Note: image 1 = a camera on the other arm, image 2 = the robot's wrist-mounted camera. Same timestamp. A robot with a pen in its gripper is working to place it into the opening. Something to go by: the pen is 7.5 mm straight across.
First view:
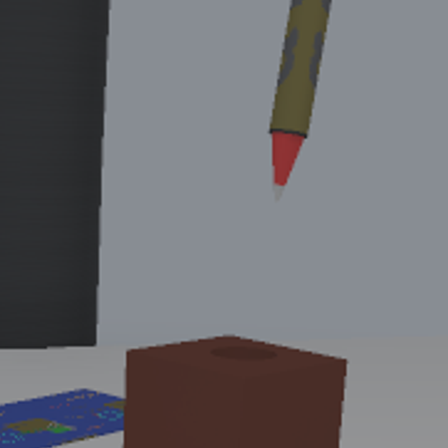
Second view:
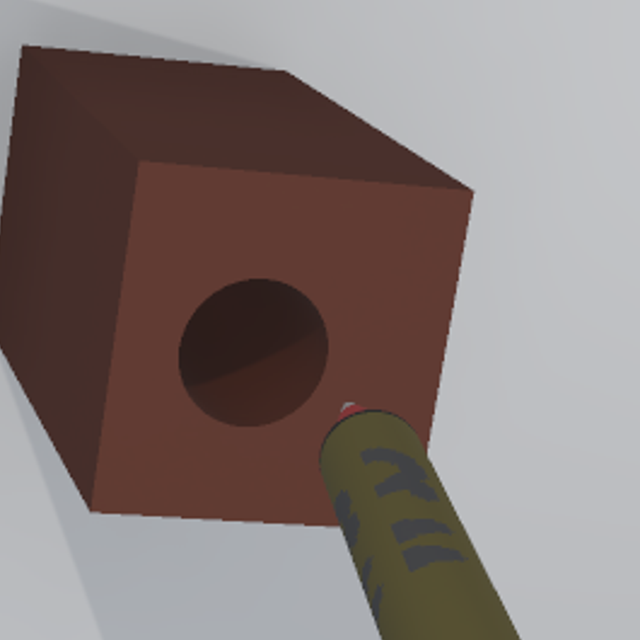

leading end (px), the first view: (276, 201)
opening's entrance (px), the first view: (243, 353)
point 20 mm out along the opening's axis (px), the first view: (250, 254)
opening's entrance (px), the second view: (253, 353)
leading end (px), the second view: (348, 406)
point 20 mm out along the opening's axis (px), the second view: (316, 423)
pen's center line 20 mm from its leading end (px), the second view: (386, 494)
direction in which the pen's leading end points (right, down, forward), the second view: [0.00, -0.29, 0.96]
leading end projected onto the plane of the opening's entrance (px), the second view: (247, 301)
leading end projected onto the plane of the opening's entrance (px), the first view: (265, 356)
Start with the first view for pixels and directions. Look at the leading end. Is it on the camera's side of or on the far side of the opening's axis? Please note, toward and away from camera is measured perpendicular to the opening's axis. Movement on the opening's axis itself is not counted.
camera's side
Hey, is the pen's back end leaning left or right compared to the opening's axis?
right
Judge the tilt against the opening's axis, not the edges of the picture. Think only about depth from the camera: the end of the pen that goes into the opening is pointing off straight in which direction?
Toward the camera
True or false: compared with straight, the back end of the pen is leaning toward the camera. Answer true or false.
false
